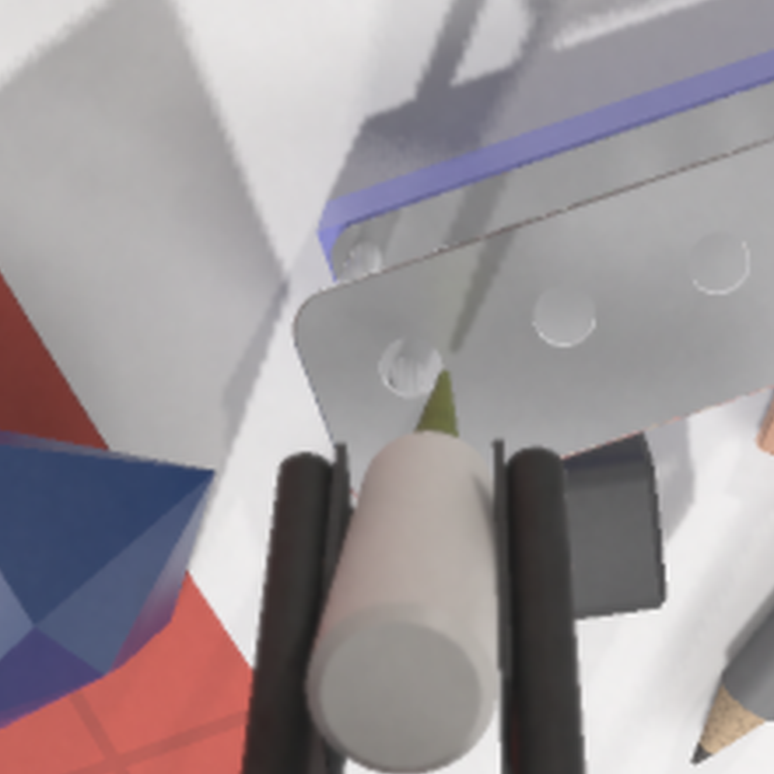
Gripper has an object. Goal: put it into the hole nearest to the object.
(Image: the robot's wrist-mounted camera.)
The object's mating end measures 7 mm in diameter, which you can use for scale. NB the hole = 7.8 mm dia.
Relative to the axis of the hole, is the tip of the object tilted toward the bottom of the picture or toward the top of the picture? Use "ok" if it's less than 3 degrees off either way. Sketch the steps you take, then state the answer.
Tip at (444, 375)
50 mm back along its center line: (429, 483)
If it were straight, that would be at (432, 504)
The difference has a component of 21.3 px toward the top of the picture
At about 10.11 px/mm, that's 21.3 / 10.11 = 2.1 mm
Its tail end leans asin(2.1 / 50) = 2° that way, so its tip points toward the bottom of the picture
Answer: ok

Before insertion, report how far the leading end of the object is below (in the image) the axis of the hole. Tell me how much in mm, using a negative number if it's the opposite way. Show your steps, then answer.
Tip at (444, 375), hole at (411, 367)
Gap along the axis ≈ 3.3 mm
Pushed straight in, it lands at (445, 368)
Its miss has a component of 1.0 px toward the bottom of the picture
Scale that way ≈ 7.76 px/mm
Offset = 1.0 / 7.76 = 0.1 mm
Answer: 0.1

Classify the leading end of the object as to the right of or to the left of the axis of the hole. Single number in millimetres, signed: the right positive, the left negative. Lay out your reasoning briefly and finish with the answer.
Tip at (444, 375), hole at (411, 367)
Gap along the axis ≈ 3.3 mm
Pushed straight in, it lands at (445, 368)
Its miss has a component of 34.0 px to the right
Scale that way ≈ 7.99 px/mm
Offset = 34.0 / 7.99 = 4.3 mm
Answer: 4.3

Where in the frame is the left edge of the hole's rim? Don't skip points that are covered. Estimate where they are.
(380, 367)

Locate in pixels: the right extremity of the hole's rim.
(442, 367)
